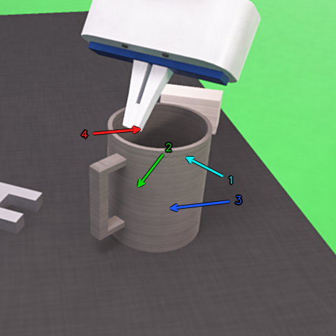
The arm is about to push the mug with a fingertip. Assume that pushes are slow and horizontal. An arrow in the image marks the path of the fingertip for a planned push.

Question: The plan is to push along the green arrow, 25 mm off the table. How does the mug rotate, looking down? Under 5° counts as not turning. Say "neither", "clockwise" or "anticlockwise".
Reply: anticlockwise
